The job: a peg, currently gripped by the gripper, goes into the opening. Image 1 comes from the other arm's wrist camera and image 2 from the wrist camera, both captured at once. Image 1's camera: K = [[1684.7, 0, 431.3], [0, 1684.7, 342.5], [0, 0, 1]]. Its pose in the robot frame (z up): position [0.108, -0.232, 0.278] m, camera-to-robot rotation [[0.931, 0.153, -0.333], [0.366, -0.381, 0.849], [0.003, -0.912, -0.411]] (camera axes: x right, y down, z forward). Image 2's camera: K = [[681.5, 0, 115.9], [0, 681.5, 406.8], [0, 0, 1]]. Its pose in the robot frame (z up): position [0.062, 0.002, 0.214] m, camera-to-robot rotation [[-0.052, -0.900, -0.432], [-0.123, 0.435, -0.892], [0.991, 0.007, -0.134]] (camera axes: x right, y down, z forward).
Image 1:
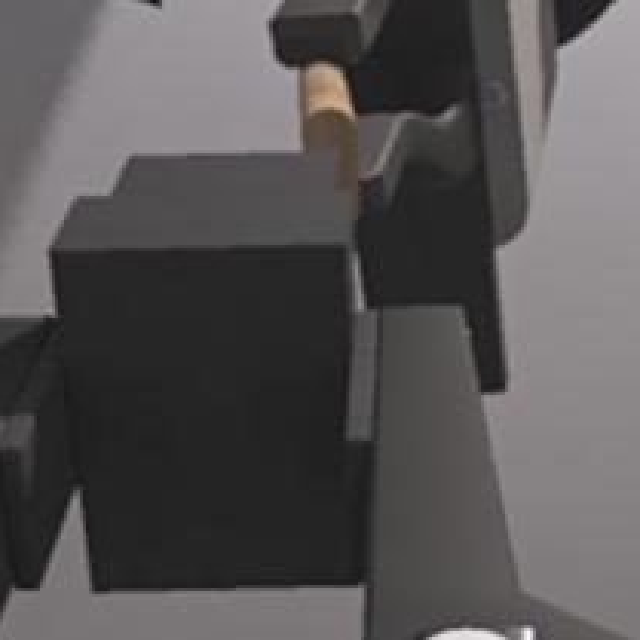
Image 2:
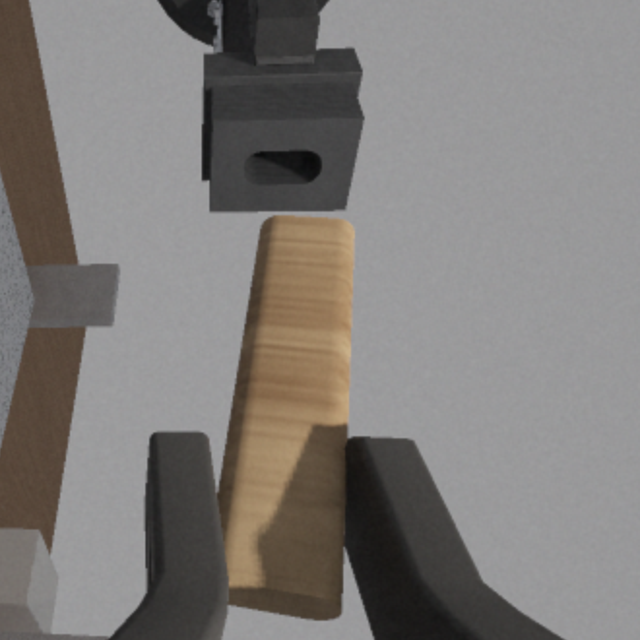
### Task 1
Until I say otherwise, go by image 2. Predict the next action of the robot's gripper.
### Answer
Swing the peg's back end 9° right and 2° toward the camera, pivoting on its tip. Move the peg 2 mm left and 6 mm away from the camera. Then slide it straight in.
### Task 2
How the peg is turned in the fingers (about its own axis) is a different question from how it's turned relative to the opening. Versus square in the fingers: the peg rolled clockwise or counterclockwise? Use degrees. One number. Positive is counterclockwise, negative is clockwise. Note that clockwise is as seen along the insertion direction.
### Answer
7
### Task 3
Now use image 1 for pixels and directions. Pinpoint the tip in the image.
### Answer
(331,171)
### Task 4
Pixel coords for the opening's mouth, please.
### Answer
(244,290)
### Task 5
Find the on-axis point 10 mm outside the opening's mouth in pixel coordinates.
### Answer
(255,245)
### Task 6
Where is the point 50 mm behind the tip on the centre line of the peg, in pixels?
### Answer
(320,98)
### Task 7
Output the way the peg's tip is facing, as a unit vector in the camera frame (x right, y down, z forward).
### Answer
[0.09, 0.28, -0.96]
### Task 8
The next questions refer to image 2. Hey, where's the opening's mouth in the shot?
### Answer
(282,168)
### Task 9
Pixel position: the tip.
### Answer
(306,233)
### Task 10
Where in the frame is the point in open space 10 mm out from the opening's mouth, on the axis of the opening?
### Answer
(287,200)
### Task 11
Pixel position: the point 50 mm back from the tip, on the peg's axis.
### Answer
(272,583)
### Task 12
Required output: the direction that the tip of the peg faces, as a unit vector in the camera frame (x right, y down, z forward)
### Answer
[0.22, -0.78, 0.58]
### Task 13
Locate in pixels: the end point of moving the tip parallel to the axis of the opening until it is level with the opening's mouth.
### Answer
(289,134)
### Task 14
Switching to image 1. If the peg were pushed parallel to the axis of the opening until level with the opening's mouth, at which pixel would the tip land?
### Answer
(316,283)
